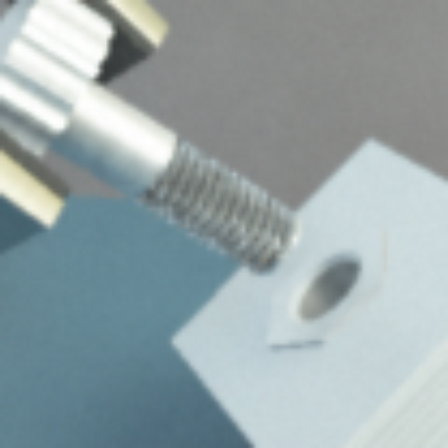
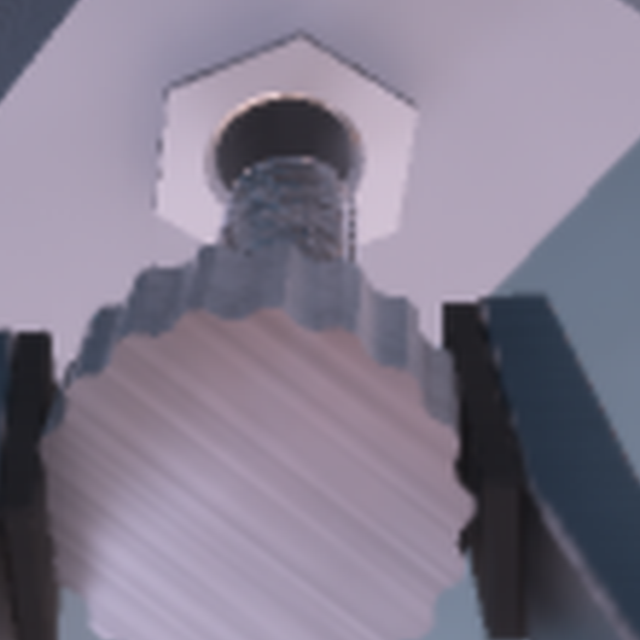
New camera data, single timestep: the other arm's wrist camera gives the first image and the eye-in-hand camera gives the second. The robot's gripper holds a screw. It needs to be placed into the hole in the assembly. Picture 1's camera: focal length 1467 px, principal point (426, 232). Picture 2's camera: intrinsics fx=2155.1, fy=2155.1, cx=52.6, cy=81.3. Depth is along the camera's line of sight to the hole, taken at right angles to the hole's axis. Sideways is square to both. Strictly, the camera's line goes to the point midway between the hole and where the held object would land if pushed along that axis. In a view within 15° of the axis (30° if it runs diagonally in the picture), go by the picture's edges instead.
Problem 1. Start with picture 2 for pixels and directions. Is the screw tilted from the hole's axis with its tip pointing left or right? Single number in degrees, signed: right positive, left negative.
5

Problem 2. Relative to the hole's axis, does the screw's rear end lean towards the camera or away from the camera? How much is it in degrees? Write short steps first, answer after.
Tip at (291, 216)
50 mm back along its center line: (252, 491)
If it were straight, that would be at (339, 615)
The difference has a component of 118.5 px towards the camera
At about 11.39 px/mm, that's 118.5 / 11.39 = 10.4 mm
Its rear end leans asin(10.4 / 50) = 12° that way, so its tip points away from the camera
Answer: 12° towards
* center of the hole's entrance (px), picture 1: (324, 286)
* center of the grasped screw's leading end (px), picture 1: (280, 246)
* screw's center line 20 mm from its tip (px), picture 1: (174, 180)
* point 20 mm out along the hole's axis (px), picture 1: (243, 204)
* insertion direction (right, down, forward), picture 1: [0.59, 0.65, 0.48]
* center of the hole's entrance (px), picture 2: (284, 162)
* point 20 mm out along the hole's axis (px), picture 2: (299, 286)
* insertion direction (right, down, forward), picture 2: [0.03, -0.49, 0.87]
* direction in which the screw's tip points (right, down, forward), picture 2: [0.16, -0.31, 0.94]
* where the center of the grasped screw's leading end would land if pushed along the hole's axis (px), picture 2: (283, 155)
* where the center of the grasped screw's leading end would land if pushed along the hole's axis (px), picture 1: (321, 287)
